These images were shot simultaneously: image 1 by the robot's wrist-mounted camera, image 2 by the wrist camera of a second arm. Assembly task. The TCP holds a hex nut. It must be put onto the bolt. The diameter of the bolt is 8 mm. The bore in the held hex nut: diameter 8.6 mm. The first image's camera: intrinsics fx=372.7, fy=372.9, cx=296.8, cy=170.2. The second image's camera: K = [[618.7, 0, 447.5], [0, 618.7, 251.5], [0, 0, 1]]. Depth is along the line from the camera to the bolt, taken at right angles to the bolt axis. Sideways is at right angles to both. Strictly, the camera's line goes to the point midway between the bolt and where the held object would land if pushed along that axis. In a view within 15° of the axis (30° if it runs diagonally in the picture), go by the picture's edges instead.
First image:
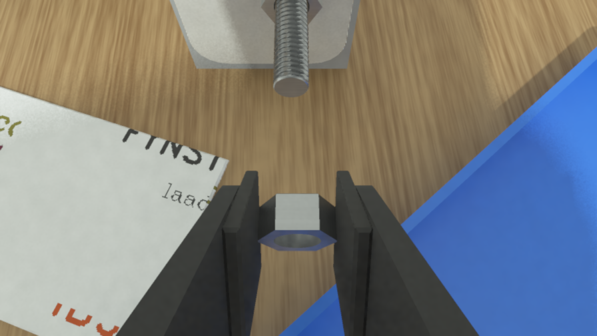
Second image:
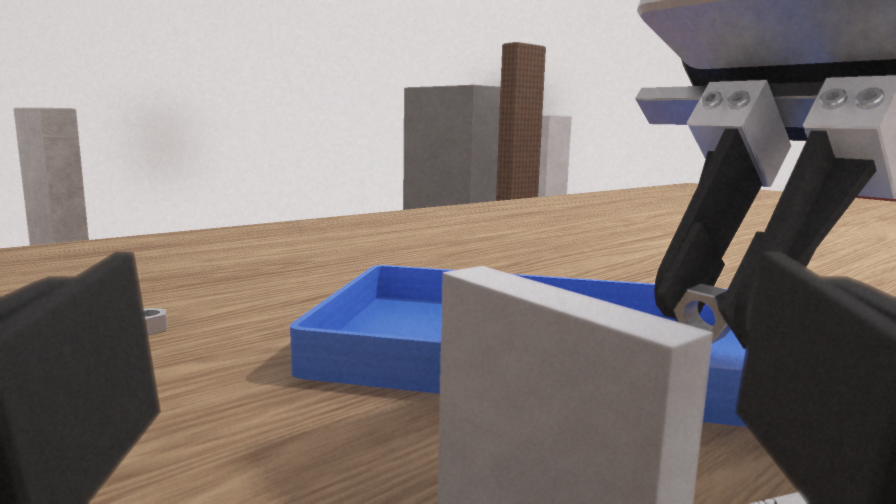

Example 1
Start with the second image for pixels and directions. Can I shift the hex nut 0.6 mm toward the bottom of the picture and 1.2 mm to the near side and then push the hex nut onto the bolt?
No. Tilt the hex nut's back end 5° toward the bottom of the picture and 3° to the far side, pivoting on its leading end. Then make that move, and slide it straight on.
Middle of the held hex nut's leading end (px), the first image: [297, 206]
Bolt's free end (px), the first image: [291, 87]
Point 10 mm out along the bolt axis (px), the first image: [290, 128]
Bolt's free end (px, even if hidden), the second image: [641, 338]
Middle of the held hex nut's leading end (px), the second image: [698, 316]
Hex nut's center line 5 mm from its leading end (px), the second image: [709, 311]
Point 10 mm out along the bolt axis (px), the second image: [666, 330]
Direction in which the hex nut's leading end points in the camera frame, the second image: [-0.78, 0.20, -0.59]
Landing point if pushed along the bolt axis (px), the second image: [636, 337]
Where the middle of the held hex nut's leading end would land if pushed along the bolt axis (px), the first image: [297, 88]
